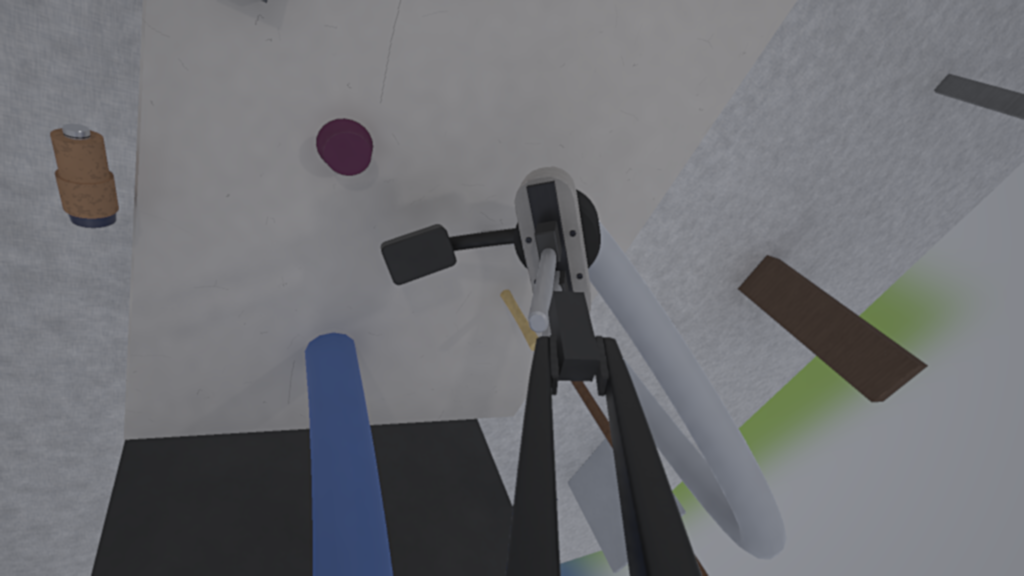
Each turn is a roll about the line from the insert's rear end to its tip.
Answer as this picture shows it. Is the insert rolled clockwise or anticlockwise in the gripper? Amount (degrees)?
7.1° clockwise

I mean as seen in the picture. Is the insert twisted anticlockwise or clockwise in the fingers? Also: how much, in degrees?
7.1° clockwise

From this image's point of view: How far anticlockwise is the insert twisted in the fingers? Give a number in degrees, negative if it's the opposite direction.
-7.1
